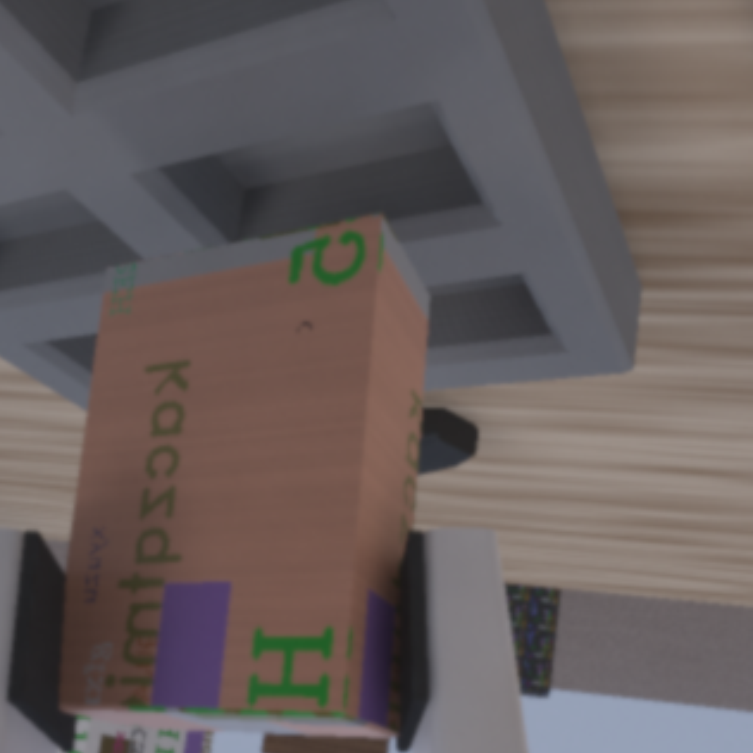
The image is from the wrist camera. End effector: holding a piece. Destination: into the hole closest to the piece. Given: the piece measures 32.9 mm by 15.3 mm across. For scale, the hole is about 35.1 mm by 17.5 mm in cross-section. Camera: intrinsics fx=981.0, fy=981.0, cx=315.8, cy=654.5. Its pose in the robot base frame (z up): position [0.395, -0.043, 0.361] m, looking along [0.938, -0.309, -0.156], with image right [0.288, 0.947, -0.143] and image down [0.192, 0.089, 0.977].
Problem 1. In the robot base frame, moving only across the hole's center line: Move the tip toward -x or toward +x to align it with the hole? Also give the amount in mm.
+x, 4.9 mm

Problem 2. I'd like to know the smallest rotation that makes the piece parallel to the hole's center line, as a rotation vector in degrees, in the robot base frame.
[4, 0, 0]

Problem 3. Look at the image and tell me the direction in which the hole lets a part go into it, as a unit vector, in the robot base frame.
[0.00, 0.00, -1.00]

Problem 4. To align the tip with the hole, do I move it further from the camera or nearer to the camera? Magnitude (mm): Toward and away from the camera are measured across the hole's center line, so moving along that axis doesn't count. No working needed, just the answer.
further, 3.7 mm

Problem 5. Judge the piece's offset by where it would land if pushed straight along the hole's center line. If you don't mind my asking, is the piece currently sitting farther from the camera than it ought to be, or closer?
closer

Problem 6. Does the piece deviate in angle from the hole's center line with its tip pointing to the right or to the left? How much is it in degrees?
left, 3 degrees

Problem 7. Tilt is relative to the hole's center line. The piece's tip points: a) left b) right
a

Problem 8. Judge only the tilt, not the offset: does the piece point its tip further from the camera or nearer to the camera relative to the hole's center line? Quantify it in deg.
further, 2 degrees

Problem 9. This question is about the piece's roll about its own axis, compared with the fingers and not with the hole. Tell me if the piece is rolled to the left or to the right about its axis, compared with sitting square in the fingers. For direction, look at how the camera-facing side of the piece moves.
left

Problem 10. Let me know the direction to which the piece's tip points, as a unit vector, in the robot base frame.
[0.01, -0.06, -1.00]

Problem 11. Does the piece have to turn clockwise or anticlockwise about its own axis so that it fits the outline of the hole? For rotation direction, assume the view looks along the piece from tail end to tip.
anticlockwise
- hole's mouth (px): (316, 200)
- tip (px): (268, 278)
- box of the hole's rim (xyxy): [153, 117, 481, 262]
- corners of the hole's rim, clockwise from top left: (153, 181), (426, 117), (481, 219), (232, 262)
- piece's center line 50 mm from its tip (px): (223, 721)
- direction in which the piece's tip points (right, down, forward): [0.08, -0.98, 0.18]
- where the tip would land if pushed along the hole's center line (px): (285, 173)
